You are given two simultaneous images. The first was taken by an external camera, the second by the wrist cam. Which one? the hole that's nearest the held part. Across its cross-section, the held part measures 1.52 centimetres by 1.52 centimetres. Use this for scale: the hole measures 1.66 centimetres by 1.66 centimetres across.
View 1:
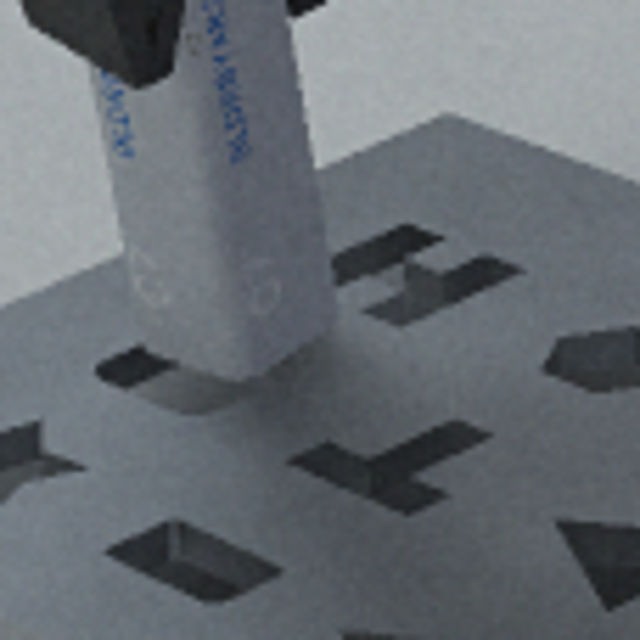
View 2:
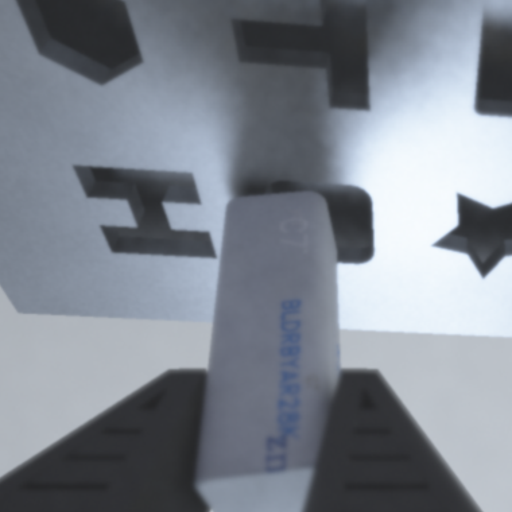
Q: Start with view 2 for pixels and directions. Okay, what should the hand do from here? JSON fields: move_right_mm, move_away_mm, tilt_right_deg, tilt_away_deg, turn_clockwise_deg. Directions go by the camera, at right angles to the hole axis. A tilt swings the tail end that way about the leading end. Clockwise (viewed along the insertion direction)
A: {"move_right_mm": 5.7, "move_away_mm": -2.2, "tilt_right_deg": -7, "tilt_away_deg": 2, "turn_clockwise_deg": 5}
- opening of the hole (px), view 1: (200, 366)
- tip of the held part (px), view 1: (242, 333)
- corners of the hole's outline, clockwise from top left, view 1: (79, 370), (206, 314), (322, 362), (194, 421)
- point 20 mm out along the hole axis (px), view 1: (187, 176)
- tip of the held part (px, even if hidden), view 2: (284, 230)
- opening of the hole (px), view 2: (322, 225)
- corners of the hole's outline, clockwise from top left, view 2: (262, 179), (372, 186), (375, 265), (277, 260)
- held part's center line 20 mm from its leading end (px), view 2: (280, 324)
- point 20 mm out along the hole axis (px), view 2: (305, 316)
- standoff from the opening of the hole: 1 mm
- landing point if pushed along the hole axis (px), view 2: (285, 225)
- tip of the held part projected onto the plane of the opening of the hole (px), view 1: (242, 343)
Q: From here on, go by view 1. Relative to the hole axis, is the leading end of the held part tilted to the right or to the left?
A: right
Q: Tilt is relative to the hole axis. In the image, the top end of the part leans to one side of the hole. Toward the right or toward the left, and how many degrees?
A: Toward the left, 6°
